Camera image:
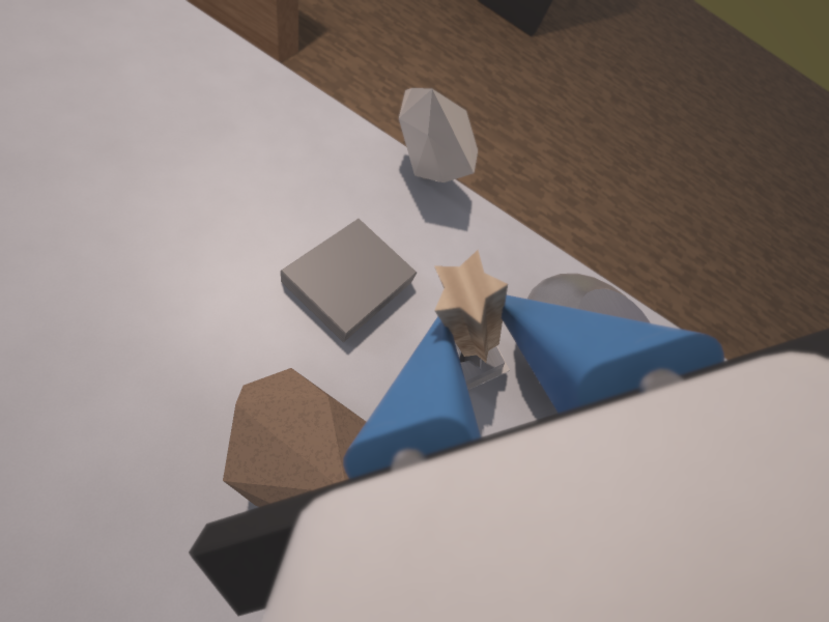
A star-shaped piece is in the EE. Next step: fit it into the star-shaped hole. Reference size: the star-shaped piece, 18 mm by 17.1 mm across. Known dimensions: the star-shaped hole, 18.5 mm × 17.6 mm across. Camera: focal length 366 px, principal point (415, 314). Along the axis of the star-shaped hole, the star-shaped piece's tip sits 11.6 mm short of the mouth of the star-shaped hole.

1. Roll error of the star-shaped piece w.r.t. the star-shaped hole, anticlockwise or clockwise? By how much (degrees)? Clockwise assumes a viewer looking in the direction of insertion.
clockwise, 6.8°

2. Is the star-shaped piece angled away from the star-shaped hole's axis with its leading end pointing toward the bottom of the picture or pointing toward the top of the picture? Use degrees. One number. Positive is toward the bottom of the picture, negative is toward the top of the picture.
0.0

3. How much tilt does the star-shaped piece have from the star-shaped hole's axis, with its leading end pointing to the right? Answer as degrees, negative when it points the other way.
0.0

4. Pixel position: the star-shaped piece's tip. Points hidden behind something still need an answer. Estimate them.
(479, 344)

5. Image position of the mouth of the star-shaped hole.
(471, 350)

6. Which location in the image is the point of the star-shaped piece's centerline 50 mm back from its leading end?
(475, 326)

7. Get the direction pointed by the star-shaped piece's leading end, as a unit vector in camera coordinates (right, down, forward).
[0.20, 0.22, 0.96]

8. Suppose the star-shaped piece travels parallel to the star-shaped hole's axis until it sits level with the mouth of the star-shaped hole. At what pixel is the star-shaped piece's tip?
(480, 348)
